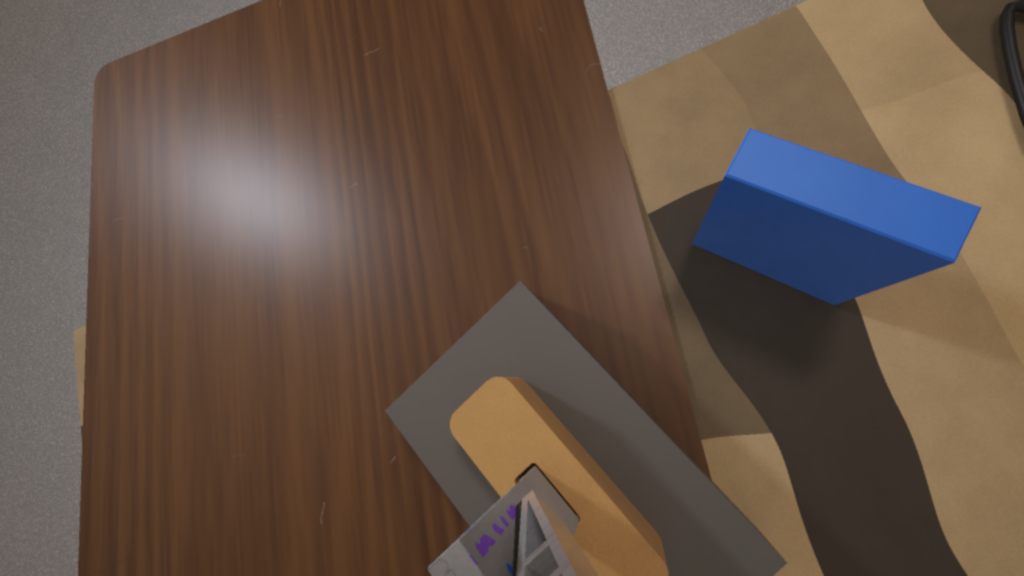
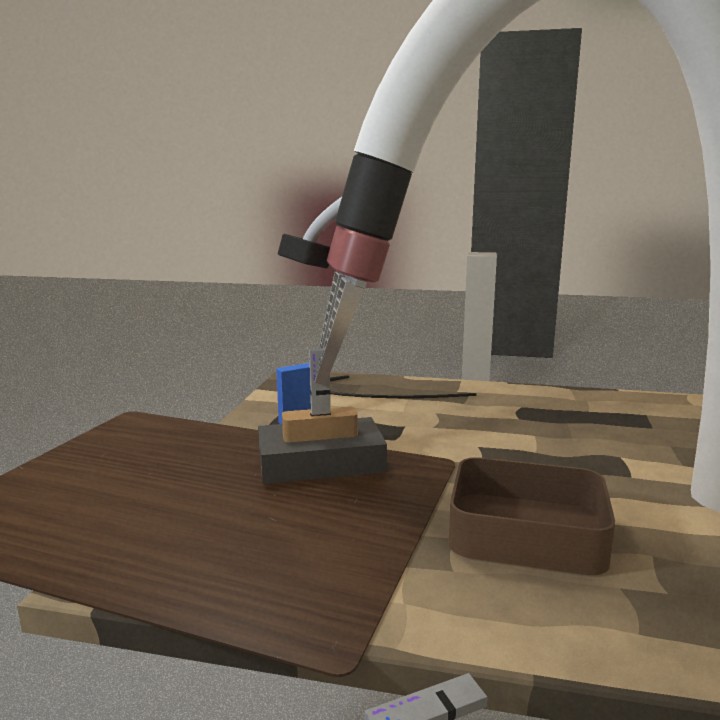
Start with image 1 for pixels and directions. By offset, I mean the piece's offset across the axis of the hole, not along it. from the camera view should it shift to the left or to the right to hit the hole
to the left
